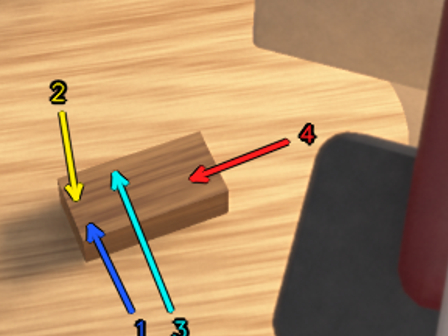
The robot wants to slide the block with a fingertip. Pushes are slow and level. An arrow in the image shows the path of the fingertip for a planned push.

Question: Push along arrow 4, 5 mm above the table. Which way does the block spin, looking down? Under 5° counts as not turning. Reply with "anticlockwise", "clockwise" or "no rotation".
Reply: no rotation
